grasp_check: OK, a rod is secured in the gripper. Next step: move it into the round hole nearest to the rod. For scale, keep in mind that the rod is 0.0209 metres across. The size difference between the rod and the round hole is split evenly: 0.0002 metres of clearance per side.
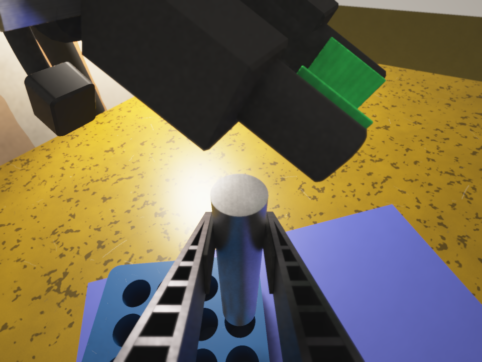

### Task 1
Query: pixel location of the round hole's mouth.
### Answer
[239, 320]
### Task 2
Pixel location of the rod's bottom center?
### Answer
[239, 308]
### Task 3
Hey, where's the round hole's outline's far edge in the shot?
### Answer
[237, 305]
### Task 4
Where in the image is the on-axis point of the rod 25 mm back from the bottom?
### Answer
[239, 290]
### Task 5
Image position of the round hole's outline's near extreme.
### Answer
[242, 337]
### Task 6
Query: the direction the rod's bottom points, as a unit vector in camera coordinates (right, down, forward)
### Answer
[0.00, 0.72, 0.70]
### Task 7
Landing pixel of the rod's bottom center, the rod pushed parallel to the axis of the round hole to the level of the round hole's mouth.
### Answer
[241, 322]
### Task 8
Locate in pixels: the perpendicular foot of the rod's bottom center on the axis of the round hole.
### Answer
[237, 306]
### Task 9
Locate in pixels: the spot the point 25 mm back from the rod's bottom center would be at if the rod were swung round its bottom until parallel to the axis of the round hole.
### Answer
[236, 290]
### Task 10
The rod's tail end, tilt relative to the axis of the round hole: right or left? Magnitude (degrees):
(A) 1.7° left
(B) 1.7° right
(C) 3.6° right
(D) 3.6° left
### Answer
C
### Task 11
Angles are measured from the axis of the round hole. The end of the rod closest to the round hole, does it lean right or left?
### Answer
It leans left.
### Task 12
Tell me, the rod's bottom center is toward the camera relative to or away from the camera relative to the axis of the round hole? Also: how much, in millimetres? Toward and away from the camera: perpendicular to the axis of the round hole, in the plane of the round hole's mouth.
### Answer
toward, 1.0 mm
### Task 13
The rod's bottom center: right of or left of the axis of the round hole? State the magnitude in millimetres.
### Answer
right, 0.9 mm
